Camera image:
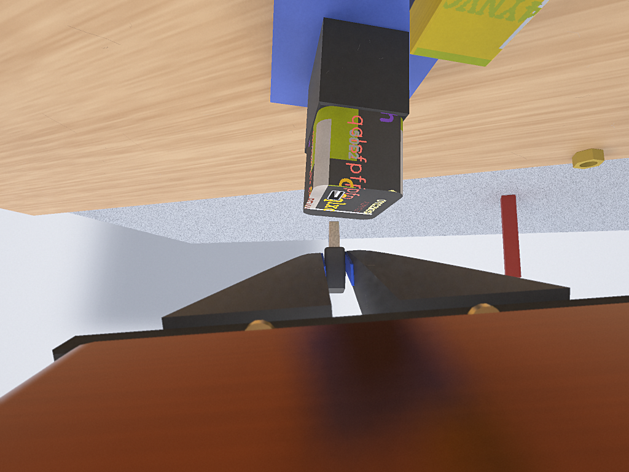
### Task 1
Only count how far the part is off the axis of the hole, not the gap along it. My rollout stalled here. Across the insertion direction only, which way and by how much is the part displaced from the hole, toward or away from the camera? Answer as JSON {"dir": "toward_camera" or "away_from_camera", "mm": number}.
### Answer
{"dir": "toward_camera", "mm": 8}

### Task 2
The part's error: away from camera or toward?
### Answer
Toward the camera.

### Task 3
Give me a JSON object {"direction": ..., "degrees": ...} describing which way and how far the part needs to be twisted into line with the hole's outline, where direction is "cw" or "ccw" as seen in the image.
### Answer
{"direction": "cw", "degrees": 9}

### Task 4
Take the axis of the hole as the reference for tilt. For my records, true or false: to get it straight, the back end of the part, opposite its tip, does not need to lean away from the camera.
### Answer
False

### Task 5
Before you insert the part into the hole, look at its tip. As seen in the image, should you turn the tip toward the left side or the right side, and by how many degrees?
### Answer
The right side, 4 degrees

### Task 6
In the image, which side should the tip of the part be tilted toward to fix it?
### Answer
Right
